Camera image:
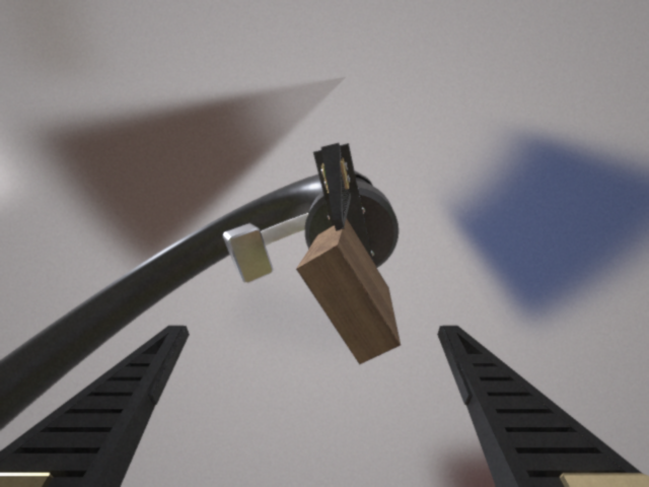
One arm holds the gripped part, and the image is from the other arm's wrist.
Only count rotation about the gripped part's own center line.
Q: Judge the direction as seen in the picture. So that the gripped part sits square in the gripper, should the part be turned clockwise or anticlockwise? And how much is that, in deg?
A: 19.6° clockwise
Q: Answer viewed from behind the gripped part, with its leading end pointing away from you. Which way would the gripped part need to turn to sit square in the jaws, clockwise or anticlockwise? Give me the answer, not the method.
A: Anticlockwise
